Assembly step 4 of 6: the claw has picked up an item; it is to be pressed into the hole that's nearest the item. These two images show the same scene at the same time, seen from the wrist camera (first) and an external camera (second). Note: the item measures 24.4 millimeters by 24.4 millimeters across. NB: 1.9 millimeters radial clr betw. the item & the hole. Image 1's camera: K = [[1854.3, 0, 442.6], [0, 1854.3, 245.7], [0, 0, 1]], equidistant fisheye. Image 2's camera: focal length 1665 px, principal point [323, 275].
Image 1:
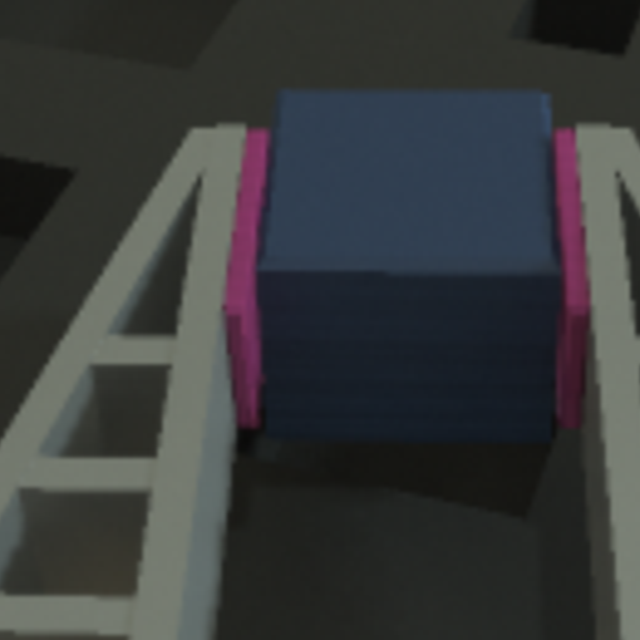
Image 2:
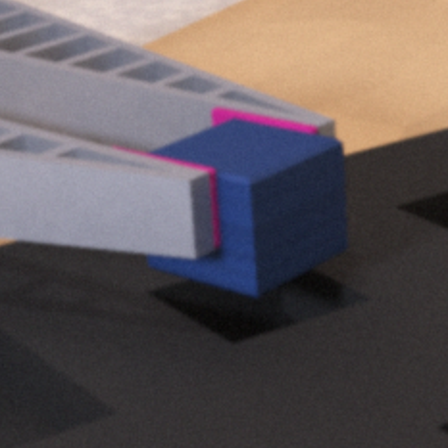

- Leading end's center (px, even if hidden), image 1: [410, 351]
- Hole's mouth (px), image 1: [419, 378]
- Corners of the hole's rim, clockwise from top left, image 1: [327, 256], [599, 310], [526, 519], [224, 450]
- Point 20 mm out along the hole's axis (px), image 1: [417, 213]
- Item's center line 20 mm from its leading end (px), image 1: [410, 177]
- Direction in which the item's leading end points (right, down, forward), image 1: [-0.01, 0.76, 0.65]
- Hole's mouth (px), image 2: [257, 295]
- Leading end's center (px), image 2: [248, 261]
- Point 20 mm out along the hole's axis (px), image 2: [251, 186]
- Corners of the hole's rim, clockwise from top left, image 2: [145, 292], [280, 252], [372, 298], [232, 343]
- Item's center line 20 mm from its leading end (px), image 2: [241, 151]
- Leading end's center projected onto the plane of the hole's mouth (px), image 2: [250, 291]
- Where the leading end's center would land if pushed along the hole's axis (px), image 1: [411, 395]
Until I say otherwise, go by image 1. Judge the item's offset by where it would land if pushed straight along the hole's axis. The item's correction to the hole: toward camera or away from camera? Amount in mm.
Away from camera, 2.2 mm.
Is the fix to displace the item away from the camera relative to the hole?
Yes
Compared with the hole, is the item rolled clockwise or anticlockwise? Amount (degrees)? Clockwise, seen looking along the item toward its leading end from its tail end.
Anticlockwise, 16.7°
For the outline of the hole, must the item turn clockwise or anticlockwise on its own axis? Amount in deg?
Clockwise, 16.7°
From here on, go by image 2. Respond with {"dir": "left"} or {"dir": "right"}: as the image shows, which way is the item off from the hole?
{"dir": "left"}
